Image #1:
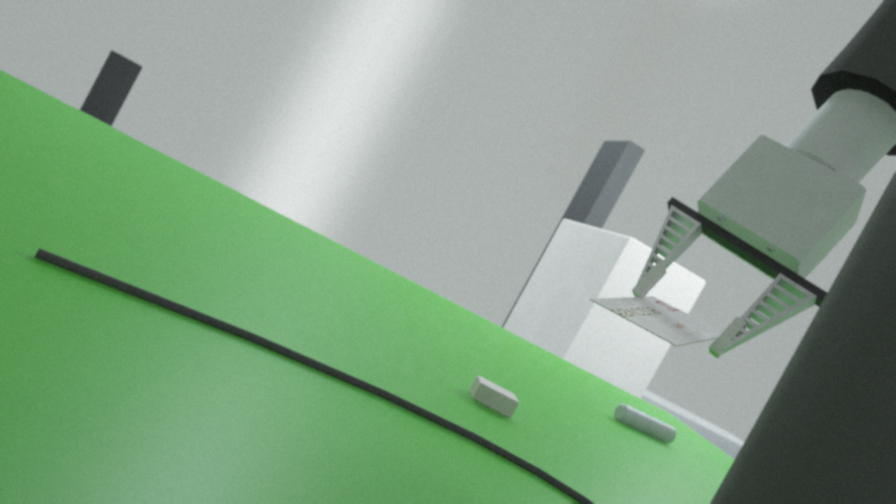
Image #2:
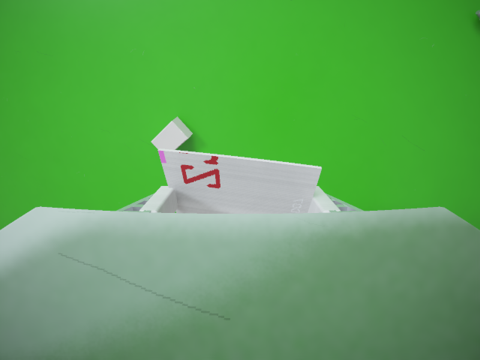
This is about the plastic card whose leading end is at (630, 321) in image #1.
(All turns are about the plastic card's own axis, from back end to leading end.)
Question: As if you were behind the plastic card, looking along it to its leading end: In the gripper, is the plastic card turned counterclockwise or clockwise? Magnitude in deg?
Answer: 10° clockwise
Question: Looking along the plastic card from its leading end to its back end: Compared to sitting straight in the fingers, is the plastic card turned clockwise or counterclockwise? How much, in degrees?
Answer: 10° counterclockwise
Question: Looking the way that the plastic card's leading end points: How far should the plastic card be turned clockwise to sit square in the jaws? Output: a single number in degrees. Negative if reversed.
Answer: -10
